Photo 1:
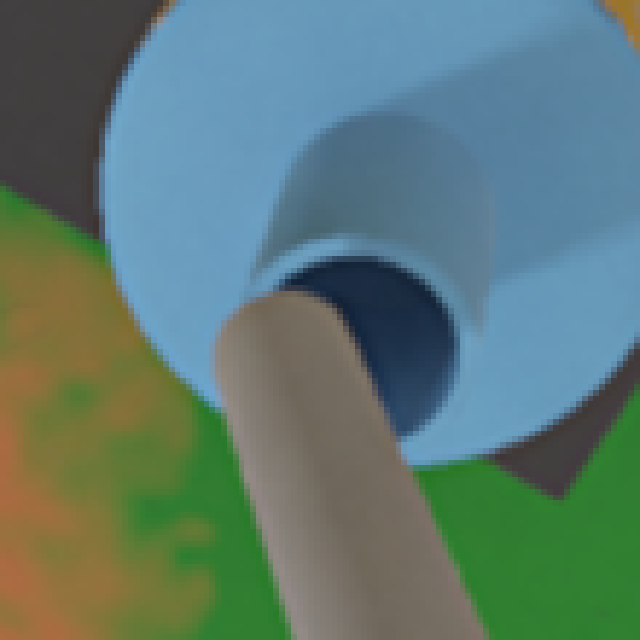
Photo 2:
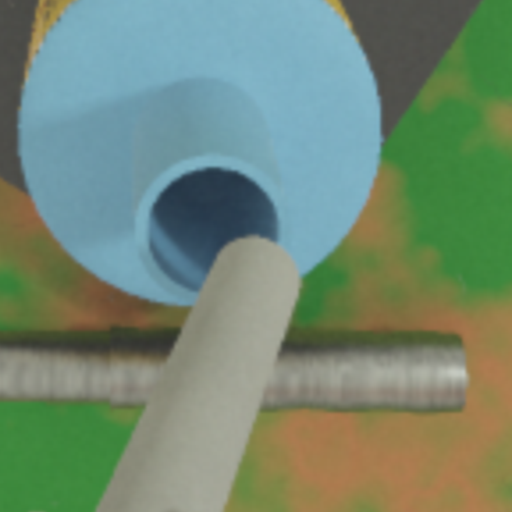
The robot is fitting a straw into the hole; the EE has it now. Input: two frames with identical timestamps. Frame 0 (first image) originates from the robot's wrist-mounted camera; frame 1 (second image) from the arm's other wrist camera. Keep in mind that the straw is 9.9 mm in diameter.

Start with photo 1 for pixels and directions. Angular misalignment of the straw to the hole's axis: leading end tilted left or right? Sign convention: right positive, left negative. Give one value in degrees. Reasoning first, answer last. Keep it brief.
Leading end at x=281, y=357
30 mm back along its center line: x=345, y=525
If it were straight, that would be at x=227, y=539
The difference has a component of 110.6 px right
At about 16.67 px/mm, that's 110.6 / 16.67 = 6.6 mm
Its rear end leans asin(6.6 / 30) = 13° that way, so its leading end points left
Final answer: -13
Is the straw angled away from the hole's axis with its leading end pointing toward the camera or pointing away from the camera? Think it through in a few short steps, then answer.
Leading end at x=281, y=357
30 mm back along its center line: x=345, y=525
If it were straight, that would be at x=227, y=539
The difference has a component of 36.5 px toward the camera
At about 15.13 px/mm, that's 36.5 / 15.13 = 2.4 mm
Its rear end leans asin(2.4 / 30) = 5° that way, so its leading end points away from the camera
Final answer: away
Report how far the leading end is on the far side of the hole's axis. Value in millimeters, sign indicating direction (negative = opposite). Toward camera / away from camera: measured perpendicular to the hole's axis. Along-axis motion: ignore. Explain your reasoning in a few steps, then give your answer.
Photo 1: leading end at x=281, y=357, hole at x=355, y=353
Photo 2: leading end at x=255, y=279, hole at x=213, y=231
Let g be the gap along the axis, d the offset away from photo 1's camera, and s the offset to the right in photo 1
s ≈ -5.0 mm
In photo 1 it looks 1.4 mm out along the axis: 0.37 g + 0.93 d + 0.03 s = 1.4
In photo 2 it looks 5.8 mm out along the axis: 0.36 g - 0.85 d - 0.38 s = 5.8
Solving: g = 7.6 mm, d = -1.4 mm
Final answer: -1.4
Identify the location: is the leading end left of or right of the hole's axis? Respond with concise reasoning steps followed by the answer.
Leading end at x=281, y=357, hole at x=355, y=353
Gap along the axis ≈ 7.5 mm
Pushed straight in, it lands at x=293, y=319
Its miss has a component of 68.8 px left
Scale that way ≈ 13.84 px/mm
Offset = 68.8 / 13.84 = 5.0 mm
Final answer: left
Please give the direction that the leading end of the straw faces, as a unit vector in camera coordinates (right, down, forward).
[-0.26, -0.28, 0.92]
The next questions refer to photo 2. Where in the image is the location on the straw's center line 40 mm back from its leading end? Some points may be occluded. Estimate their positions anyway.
x=183, y=457
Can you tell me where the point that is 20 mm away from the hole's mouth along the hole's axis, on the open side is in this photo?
x=222, y=302
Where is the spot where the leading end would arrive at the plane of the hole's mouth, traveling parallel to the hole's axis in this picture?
x=251, y=253
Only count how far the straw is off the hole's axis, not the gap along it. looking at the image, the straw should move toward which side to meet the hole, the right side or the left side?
the left side
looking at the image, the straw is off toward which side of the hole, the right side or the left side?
the right side
